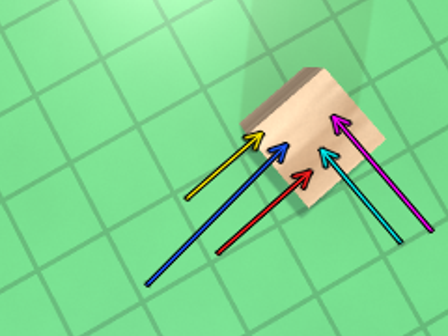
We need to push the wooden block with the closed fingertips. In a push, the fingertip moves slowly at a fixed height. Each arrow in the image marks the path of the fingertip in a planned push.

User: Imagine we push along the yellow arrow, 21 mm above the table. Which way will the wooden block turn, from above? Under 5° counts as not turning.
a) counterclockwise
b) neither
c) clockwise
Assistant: c
